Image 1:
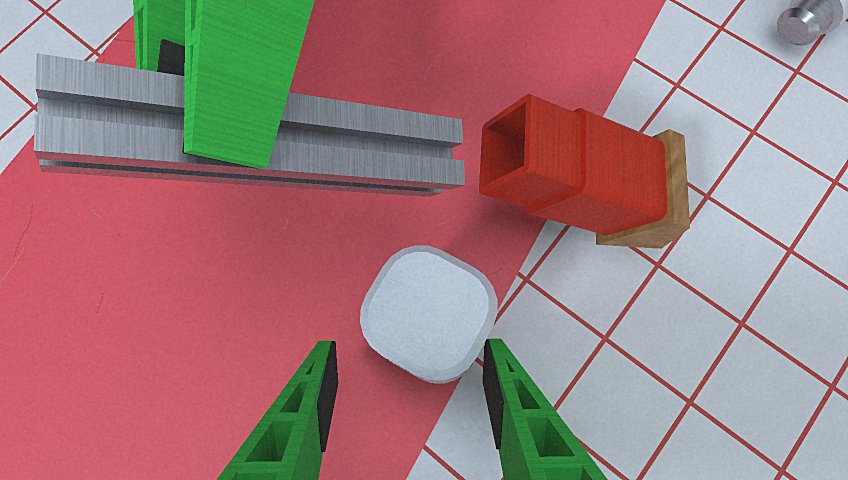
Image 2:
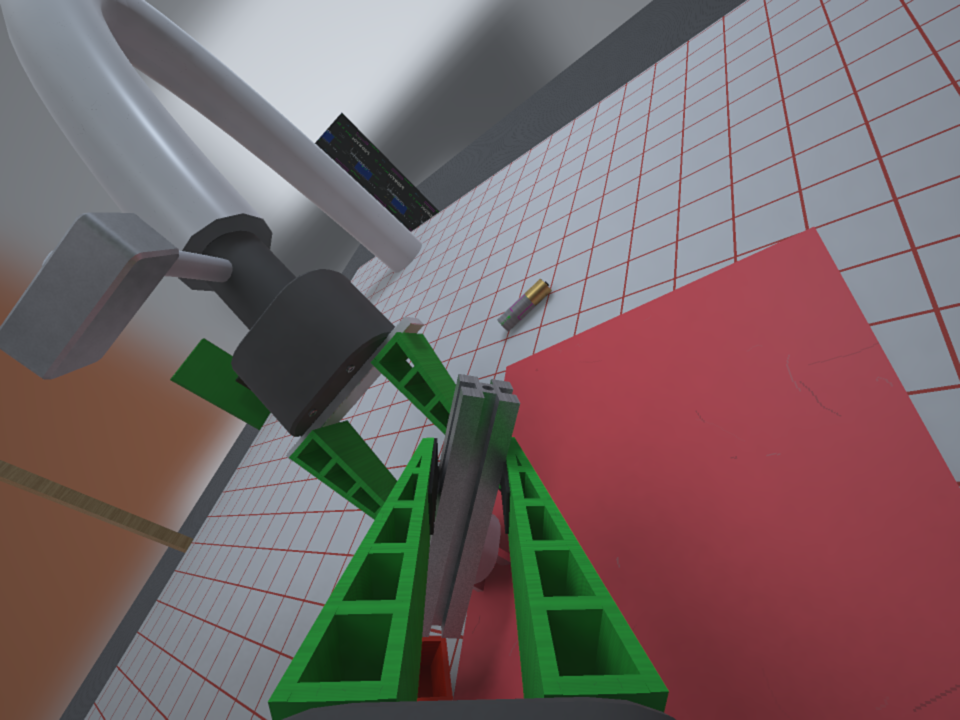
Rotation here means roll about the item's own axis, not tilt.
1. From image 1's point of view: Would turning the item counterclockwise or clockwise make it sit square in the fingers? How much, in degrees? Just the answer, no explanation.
6 degrees clockwise
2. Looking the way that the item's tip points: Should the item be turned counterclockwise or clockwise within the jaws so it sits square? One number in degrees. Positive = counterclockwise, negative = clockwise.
-6
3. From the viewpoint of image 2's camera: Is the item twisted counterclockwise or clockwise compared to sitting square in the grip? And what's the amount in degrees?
6 degrees counterclockwise
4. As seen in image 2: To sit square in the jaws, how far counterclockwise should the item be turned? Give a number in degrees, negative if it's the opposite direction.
-6
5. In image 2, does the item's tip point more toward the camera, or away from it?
away
